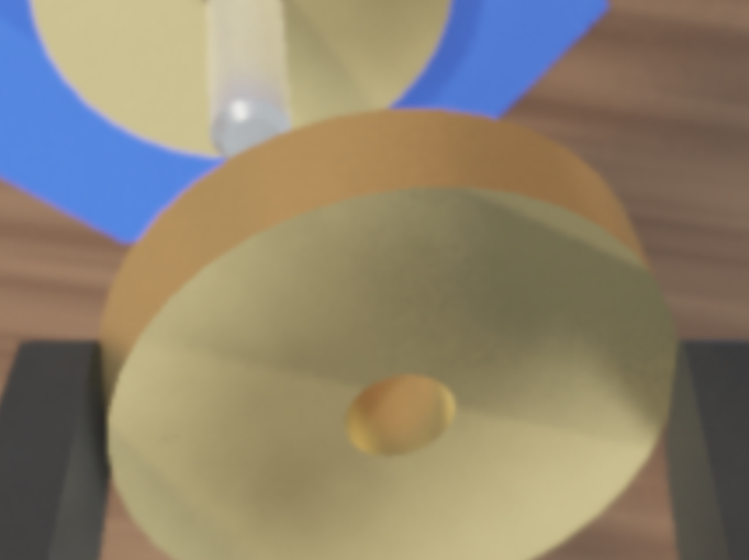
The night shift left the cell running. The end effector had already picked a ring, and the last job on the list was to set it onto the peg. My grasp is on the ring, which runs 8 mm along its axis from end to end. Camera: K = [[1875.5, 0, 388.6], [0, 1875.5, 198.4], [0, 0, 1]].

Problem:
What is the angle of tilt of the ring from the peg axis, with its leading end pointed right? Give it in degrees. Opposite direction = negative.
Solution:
-6
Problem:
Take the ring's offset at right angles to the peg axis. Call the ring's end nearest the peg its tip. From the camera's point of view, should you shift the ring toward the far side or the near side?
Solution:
The far side
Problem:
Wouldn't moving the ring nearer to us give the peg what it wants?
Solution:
No
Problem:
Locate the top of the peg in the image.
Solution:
(251, 140)
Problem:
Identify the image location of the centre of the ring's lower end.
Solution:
(376, 330)
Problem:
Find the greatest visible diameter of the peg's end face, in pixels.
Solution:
58
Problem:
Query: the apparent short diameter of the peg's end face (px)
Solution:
46
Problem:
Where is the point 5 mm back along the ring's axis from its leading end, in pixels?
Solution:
(390, 383)
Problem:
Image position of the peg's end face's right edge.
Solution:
(279, 138)
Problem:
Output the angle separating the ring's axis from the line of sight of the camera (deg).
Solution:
44
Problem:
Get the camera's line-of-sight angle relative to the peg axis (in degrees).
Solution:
37
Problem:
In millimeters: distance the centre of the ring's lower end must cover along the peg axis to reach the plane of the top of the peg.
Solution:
24.4 mm
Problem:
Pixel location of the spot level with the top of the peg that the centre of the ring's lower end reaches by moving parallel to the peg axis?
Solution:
(349, 107)
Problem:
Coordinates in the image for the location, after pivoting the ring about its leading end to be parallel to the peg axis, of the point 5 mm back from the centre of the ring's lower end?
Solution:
(382, 384)
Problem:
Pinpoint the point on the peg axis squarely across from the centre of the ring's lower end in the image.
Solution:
(262, 366)
